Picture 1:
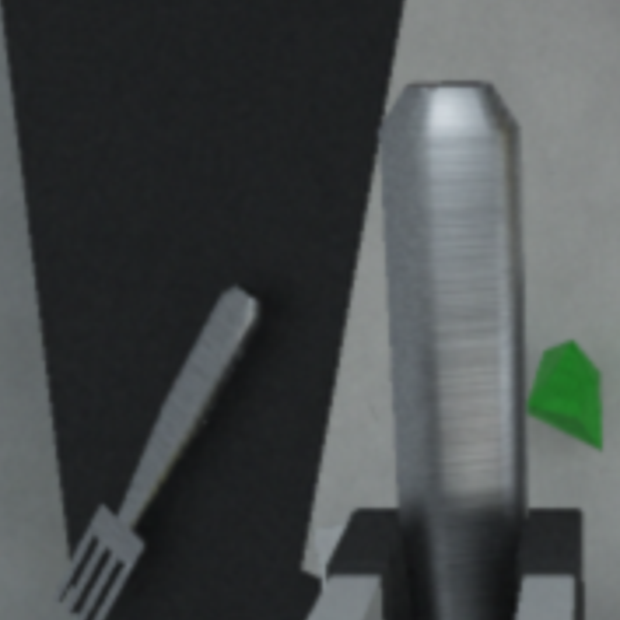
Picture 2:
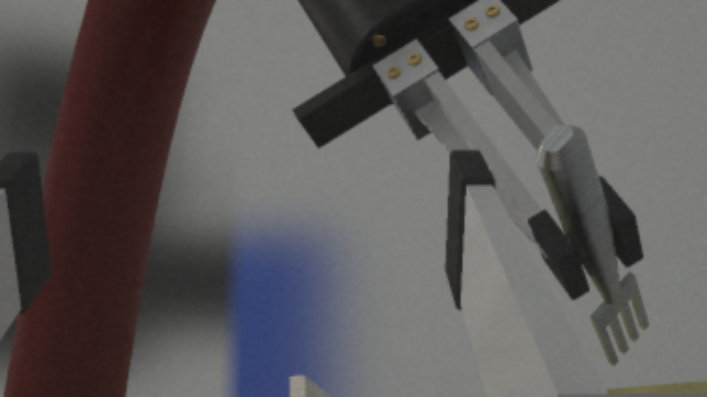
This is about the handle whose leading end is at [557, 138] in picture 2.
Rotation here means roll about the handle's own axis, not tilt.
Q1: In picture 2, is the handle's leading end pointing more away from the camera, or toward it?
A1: toward
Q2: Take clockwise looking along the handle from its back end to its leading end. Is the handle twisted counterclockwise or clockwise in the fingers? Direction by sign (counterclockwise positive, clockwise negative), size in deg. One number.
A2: -18
